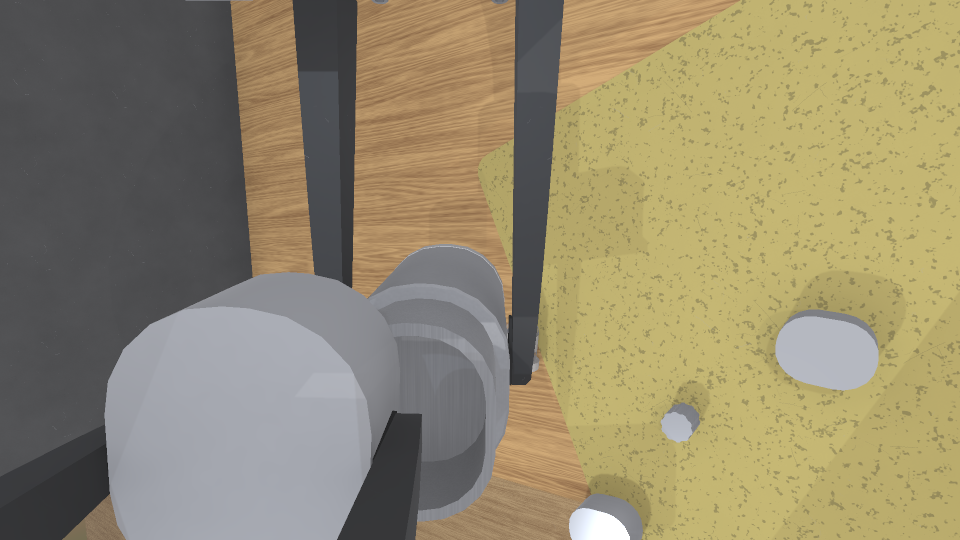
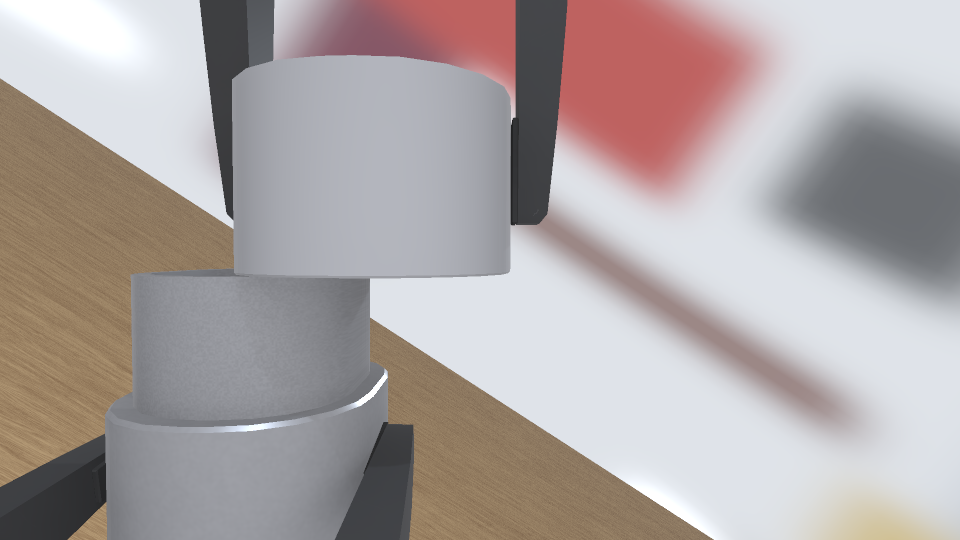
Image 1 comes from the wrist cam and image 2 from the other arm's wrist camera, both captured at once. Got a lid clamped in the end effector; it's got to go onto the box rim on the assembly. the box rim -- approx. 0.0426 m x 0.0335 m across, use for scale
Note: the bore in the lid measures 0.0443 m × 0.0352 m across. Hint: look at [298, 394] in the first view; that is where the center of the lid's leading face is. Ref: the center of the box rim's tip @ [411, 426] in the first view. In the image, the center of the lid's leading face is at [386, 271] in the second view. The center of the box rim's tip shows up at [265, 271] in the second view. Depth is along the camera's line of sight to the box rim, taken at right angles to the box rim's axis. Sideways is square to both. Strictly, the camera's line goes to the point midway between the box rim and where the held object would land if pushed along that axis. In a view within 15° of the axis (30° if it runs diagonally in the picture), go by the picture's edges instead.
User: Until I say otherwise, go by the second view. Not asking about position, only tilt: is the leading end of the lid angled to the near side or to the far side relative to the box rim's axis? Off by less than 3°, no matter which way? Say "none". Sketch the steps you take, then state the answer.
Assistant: If it were straight, the lid would be seen about 88° from end-on
It's seen about 88° from end-on
Its tail end leans 88 - 88 = 0°
Final answer: none

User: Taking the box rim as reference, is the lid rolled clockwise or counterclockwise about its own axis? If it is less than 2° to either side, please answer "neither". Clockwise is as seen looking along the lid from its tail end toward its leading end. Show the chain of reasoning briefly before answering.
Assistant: Across its leading end, its midline runs from [267, 270] to [510, 271]
Matched to the box rim, that would run from [264, 270] to [509, 271]
So it's rolled about 3° clockwise
Final answer: Clockwise

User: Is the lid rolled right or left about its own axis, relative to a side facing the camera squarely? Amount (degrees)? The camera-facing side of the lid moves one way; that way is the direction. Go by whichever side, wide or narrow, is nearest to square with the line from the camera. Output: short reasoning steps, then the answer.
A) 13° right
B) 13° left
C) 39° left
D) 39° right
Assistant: Across its leading end, its midline runs from [267, 270] to [510, 271]
Square to the camera, that would run from [257, 271] to [506, 270]
So it's rolled about 13° left
Final answer: B

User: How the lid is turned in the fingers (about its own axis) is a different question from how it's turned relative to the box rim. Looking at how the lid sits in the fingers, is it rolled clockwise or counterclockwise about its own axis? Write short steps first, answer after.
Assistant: Across its leading end, its midline runs from [267, 270] to [510, 271]
Square in the fingers, that would run from [264, 270] to [509, 271]
So it's rolled about 3° clockwise
Final answer: Clockwise

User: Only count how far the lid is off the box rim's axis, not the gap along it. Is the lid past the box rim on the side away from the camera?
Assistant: No
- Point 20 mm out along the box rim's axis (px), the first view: [394, 484]
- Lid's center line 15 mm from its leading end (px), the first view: [267, 430]
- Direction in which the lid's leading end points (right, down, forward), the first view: [0.03, -0.19, 0.98]
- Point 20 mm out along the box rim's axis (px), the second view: [264, 156]
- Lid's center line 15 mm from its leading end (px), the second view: [386, 178]
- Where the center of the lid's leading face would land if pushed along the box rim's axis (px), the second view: [386, 273]
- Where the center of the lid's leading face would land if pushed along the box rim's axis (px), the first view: [299, 393]
